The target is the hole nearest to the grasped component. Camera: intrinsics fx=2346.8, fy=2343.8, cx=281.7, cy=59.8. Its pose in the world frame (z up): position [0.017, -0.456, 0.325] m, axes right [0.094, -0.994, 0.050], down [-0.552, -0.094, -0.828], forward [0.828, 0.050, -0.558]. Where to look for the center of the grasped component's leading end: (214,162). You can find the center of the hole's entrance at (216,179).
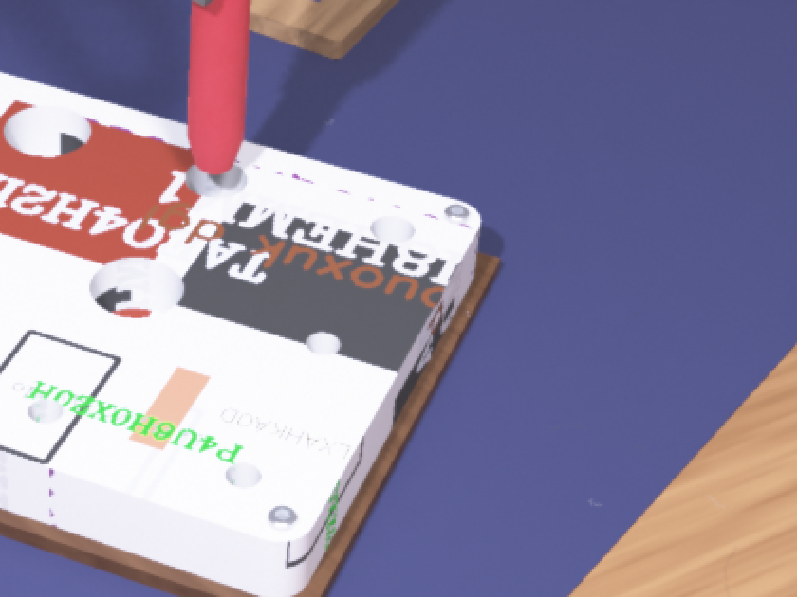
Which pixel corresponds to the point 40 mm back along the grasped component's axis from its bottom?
(221,7)
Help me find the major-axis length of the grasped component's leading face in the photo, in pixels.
39 px
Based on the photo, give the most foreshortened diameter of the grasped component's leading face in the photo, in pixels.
23 px
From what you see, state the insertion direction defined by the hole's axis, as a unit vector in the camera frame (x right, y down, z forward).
[-0.05, 0.83, 0.56]
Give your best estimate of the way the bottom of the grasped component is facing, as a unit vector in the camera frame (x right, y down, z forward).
[-0.05, 0.83, 0.56]
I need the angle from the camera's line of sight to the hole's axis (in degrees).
53°
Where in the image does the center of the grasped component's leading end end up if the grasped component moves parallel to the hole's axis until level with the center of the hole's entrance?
(213,177)
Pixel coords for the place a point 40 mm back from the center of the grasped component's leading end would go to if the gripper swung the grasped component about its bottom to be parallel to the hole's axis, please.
(221,7)
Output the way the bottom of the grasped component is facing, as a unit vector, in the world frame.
[0.00, 0.00, -1.00]
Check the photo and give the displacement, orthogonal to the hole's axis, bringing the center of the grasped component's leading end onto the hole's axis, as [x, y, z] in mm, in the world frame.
[-0.5, -0.6, 0.0]
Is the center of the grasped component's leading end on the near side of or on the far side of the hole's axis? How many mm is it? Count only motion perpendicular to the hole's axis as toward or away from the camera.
Far side, 0.5 mm
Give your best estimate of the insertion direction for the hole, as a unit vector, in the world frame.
[0.00, 0.00, -1.00]
